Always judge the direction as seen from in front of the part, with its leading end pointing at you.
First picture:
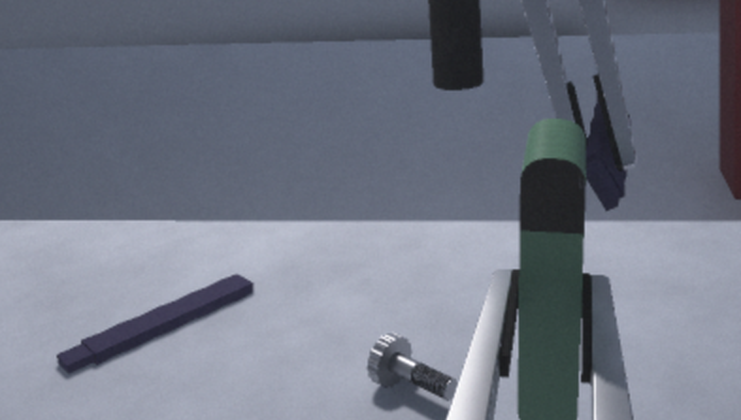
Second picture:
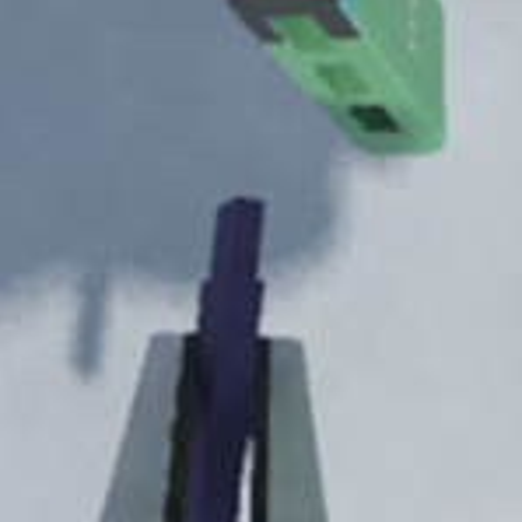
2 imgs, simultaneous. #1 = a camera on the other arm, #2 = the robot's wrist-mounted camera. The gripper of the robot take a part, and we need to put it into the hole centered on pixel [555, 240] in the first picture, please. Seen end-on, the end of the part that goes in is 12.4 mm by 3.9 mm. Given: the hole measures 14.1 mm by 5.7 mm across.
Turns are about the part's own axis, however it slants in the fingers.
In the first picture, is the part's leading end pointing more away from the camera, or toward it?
Toward
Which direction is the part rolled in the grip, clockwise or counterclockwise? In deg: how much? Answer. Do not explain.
Counterclockwise, 14.4 degrees
